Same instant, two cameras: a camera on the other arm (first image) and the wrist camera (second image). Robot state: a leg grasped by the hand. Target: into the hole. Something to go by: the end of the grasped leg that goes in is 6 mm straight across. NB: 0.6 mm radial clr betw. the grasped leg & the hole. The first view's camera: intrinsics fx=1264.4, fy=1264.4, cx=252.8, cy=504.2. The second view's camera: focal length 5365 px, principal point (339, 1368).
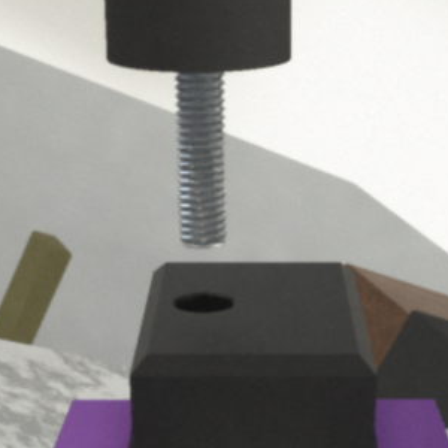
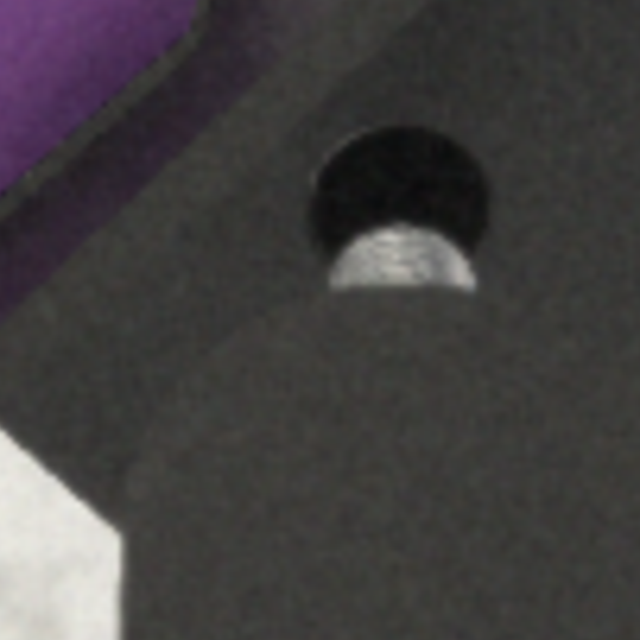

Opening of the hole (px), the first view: (203, 302)
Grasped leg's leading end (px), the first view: (202, 242)
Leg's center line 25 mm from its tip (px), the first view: (198, 21)
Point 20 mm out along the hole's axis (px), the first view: (200, 136)
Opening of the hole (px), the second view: (400, 211)
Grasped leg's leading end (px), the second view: (401, 291)
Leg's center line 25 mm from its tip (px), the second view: (405, 593)
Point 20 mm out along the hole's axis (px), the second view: (403, 434)
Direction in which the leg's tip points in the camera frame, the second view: [0.00, -0.60, 0.80]
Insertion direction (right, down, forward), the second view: [0.00, -0.60, 0.80]
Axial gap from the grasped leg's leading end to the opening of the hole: 7.5 mm
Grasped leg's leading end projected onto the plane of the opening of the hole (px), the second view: (400, 211)
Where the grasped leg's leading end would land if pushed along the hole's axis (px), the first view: (203, 302)
